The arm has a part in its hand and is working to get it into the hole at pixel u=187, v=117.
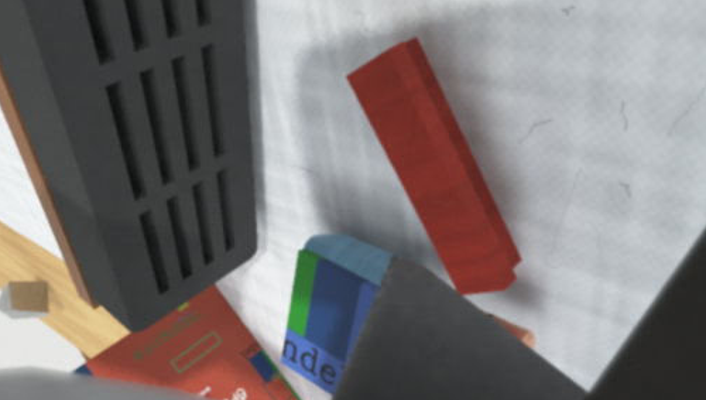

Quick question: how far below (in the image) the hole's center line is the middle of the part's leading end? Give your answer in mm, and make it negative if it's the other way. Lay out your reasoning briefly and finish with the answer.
Leading end at (292, 307), hole at (187, 117)
Gap along the axis ≈ 36.7 mm
Pushed straight in, it lands at (165, 208)
Its miss has a component of 85.8 px down in the image
Scale that way ≈ 5.02 px/mm
Offset = 85.8 / 5.02 = 17.1 mm
Final answer: 17.1
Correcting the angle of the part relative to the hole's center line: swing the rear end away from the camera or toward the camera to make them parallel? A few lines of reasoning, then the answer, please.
Leading end at (292, 307)
10 mm back along its center line: (331, 330)
If it were straight, that would be at (331, 337)
The difference has a component of 3.0 px toward the camera
At about 2.13 px/mm, that's 3.0 / 2.13 = 1.4 mm
Its rear end leans asin(1.4 / 10) = 8° that way, so its leading end points away from the camera
Final answer: Away
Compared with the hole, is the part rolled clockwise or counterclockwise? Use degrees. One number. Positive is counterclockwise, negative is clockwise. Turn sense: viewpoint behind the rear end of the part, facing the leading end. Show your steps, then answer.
Across its leading end, its midline runs from (283, 360) to (301, 248)
Matched to the hole, that would run from (300, 349) to (283, 257)
So it's rolled about 22° clockwise
Final answer: -22
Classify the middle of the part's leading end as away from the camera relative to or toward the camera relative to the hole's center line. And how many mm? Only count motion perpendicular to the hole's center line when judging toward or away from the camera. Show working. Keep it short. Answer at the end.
Leading end at (292, 307), hole at (187, 117)
Gap along the axis ≈ 36.7 mm
Pushed straight in, it lands at (165, 208)
Its miss has a component of 36.7 px away from the camera
Scale that way ≈ 3.62 px/mm
Offset = 36.7 / 3.62 = 10.1 mm
Final answer: Away, 10.1 mm
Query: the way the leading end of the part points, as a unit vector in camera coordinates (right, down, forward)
[-0.79, -0.42, 0.45]
